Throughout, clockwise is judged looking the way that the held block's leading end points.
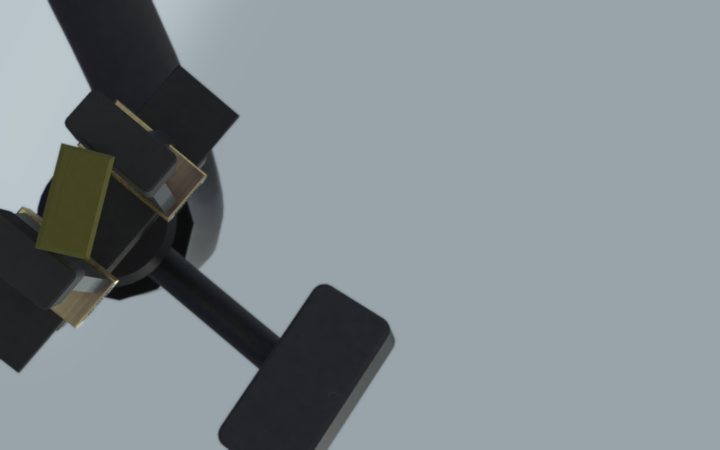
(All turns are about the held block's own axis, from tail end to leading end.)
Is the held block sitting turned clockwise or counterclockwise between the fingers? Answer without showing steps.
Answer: Clockwise
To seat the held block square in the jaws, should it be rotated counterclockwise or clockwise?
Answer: Counterclockwise
